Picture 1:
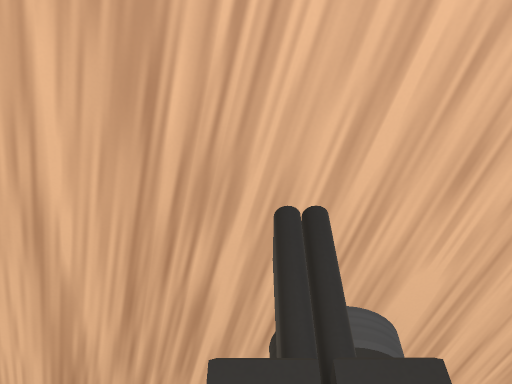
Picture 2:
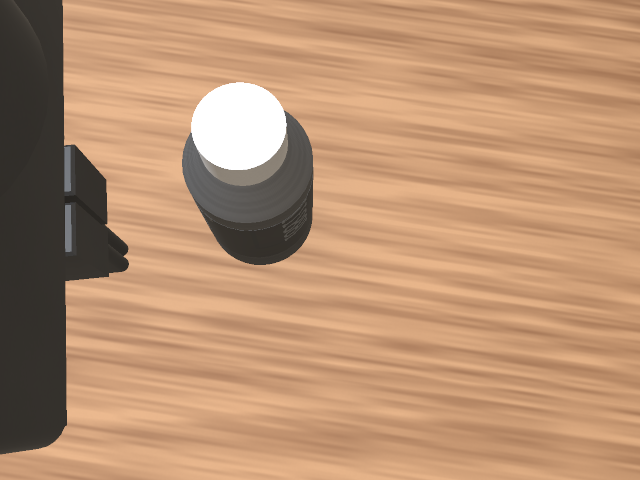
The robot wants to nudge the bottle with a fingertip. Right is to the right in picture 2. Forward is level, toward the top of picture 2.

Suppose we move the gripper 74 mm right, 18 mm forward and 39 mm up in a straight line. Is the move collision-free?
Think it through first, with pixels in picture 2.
Path of the gripper's tip: (104, 259) to (286, 184)
Height above the table: 13 mm to 52 mm
After 33 mm, a finger hits the bottle at (181, 162).
Answer: No
